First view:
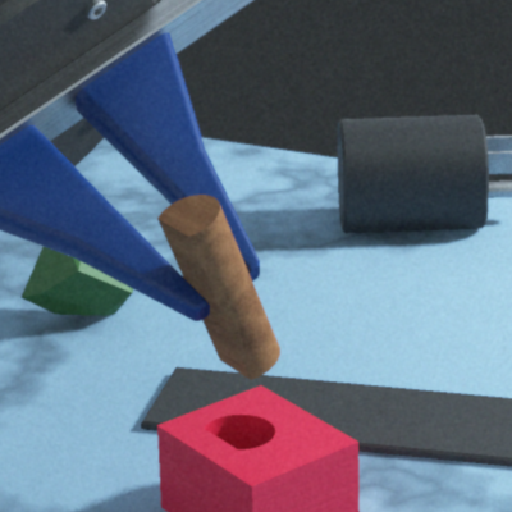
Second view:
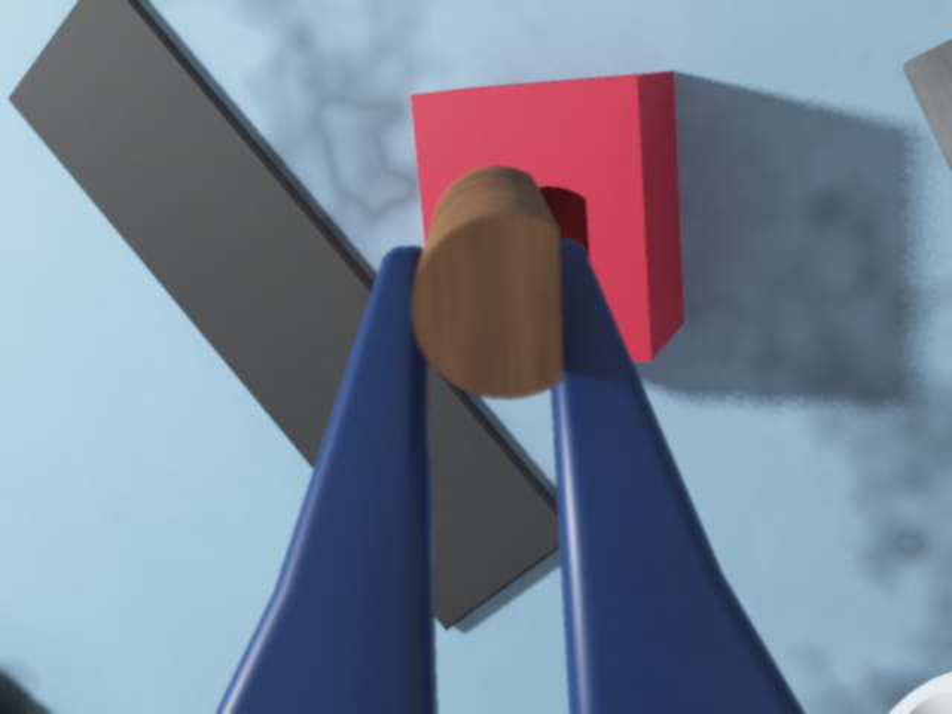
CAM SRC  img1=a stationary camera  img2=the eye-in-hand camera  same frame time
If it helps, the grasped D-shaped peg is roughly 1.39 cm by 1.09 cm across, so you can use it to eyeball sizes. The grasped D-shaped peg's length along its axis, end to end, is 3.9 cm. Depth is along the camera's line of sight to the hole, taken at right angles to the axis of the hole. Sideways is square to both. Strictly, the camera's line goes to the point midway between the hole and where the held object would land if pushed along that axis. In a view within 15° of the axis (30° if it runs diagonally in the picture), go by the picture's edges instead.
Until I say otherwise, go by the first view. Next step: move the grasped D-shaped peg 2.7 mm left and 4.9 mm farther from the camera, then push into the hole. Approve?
Not yet. Swing the grasped D-shaped peg's back end 17 deg right and 13 deg farther from the camera, pivoting on its tip. Roll it 2 deg counterclockwise, as seen from its back end. Then make that move, and slide it straight in.
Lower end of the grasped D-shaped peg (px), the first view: x=249, y=358
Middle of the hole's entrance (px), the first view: x=239, y=431
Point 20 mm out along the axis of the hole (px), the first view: x=236, y=348
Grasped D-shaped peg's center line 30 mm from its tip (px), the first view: x=202, y=250
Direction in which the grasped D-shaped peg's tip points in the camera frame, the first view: [0.32, 0.81, 0.48]
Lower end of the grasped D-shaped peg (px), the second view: x=496, y=231
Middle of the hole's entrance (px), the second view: x=550, y=250
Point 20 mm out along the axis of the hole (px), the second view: x=494, y=282
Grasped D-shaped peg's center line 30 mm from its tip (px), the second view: x=503, y=284
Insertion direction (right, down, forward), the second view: [0.36, -0.25, 0.90]
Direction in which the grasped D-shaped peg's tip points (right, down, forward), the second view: [0.00, -0.25, 0.97]
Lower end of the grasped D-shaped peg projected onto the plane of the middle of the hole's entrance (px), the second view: x=553, y=205
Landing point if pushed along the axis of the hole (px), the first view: x=251, y=442
